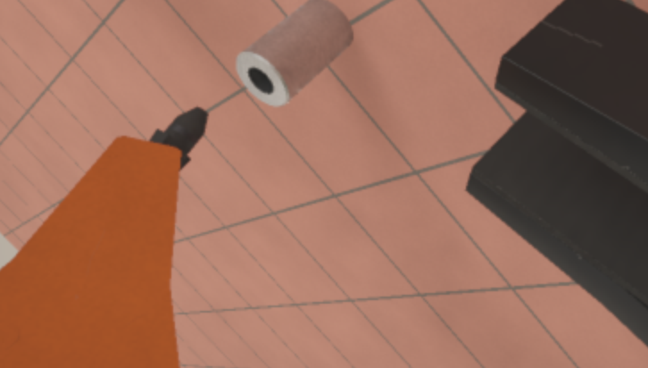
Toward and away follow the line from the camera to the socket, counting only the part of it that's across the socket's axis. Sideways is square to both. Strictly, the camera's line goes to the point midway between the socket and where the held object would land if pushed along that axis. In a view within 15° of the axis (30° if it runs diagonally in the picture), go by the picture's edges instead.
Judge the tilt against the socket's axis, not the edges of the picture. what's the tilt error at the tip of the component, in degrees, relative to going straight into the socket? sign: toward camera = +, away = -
+9°
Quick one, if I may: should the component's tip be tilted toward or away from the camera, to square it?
Away
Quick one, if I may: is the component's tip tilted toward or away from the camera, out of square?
Toward
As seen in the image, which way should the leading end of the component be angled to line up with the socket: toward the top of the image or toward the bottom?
bottom
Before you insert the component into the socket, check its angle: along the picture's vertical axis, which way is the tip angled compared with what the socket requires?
Up
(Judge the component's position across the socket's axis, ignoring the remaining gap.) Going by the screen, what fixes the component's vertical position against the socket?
Bring it lower
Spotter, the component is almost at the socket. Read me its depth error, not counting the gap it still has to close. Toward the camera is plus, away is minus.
-1.5 mm
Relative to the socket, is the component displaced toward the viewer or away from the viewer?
Away from the viewer
